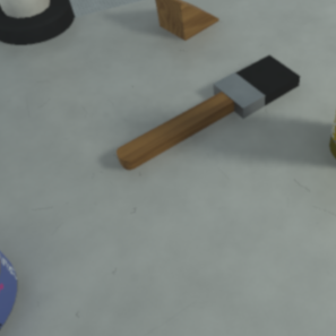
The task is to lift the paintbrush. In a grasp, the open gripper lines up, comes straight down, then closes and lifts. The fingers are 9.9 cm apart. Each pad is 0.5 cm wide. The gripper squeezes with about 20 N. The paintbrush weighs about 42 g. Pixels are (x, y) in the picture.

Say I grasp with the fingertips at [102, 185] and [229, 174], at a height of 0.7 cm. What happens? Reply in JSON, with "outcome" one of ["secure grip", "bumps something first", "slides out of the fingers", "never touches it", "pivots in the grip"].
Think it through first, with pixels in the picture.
Way in: clear.
Between the pads: nothing. They close 1.7 cm to the side of it.
Answer: {"outcome": "never touches it"}
